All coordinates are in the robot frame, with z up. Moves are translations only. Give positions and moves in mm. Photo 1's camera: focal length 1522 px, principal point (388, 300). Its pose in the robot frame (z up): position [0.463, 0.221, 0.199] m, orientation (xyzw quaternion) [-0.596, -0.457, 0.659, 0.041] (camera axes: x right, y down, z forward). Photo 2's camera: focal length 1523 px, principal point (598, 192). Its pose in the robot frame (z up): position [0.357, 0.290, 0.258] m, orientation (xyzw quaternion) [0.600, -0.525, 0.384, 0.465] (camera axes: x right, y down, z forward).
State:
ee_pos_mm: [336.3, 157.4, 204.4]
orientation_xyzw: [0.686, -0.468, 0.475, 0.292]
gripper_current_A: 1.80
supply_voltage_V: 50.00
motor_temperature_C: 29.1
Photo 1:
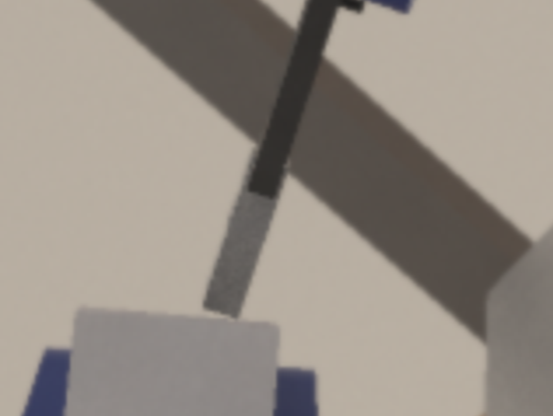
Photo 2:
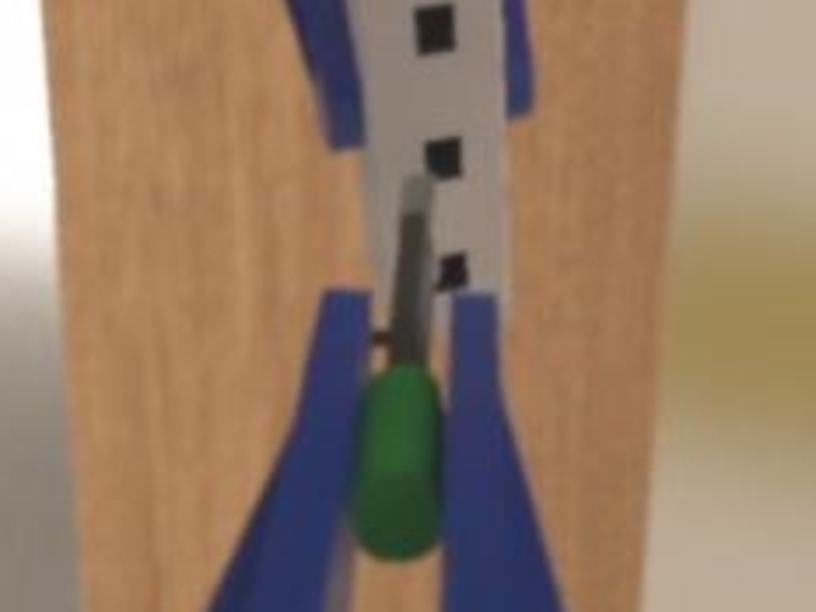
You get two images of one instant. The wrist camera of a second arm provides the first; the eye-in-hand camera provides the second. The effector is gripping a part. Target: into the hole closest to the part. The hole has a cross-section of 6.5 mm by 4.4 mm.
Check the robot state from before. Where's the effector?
[336.3, 157.4, 204.4]
